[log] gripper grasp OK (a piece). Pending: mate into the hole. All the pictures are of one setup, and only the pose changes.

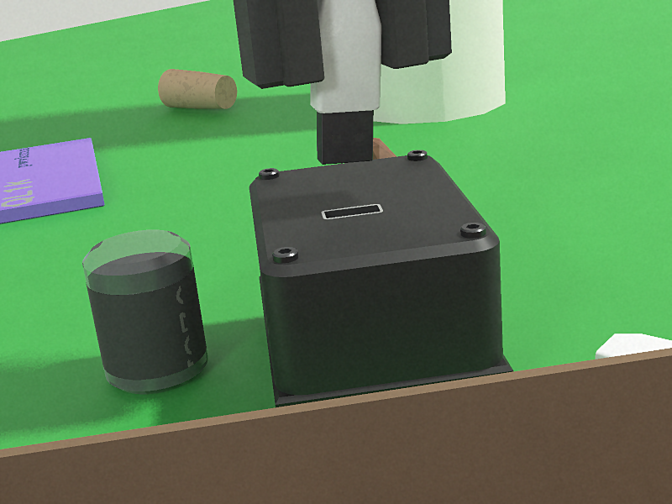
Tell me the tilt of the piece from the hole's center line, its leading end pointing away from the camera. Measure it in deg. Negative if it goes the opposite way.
-0.2
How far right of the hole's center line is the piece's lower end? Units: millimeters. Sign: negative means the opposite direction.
-0.6
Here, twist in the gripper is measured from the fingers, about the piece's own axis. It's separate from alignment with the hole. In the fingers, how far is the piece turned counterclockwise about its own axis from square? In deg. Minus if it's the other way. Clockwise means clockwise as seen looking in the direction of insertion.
-4.6
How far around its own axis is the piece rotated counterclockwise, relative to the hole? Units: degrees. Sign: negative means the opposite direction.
8.5
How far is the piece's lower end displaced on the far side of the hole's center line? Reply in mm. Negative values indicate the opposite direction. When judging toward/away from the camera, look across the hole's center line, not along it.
5.1
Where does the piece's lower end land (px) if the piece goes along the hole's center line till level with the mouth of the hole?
(348, 204)
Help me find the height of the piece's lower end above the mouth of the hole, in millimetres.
10.6 mm

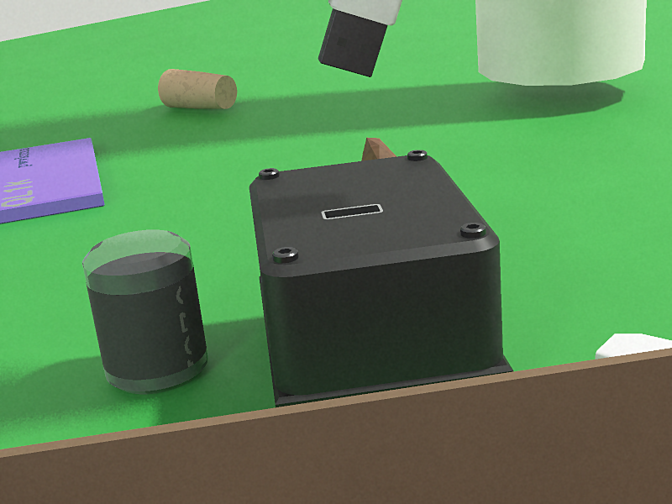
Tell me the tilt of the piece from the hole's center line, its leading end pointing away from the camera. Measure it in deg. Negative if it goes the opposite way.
-2.4
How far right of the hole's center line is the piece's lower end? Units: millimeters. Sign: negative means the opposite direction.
1.1
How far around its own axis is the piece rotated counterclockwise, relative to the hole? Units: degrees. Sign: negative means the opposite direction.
0.9
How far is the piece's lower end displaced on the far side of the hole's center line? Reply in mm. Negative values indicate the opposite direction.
7.8
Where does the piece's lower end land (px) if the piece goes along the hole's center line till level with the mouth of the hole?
(356, 200)
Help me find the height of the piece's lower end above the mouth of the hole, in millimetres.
30.7 mm
